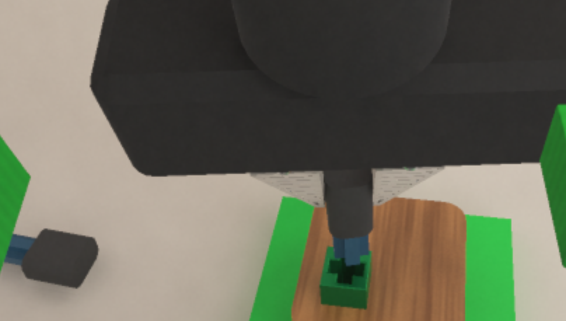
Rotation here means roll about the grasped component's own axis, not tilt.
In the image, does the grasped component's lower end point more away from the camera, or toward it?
Away

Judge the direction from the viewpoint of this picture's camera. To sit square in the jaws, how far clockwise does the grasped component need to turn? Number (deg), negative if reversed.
5

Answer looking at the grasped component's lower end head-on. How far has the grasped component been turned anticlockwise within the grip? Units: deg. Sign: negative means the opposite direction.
-5
